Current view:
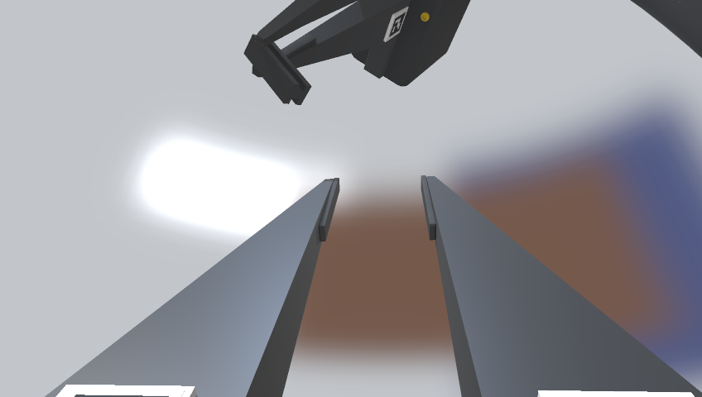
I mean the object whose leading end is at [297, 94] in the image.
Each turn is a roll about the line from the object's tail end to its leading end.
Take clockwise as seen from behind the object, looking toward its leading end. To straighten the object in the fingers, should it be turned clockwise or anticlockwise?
clockwise

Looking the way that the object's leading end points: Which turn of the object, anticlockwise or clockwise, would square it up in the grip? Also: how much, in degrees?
clockwise, 20°
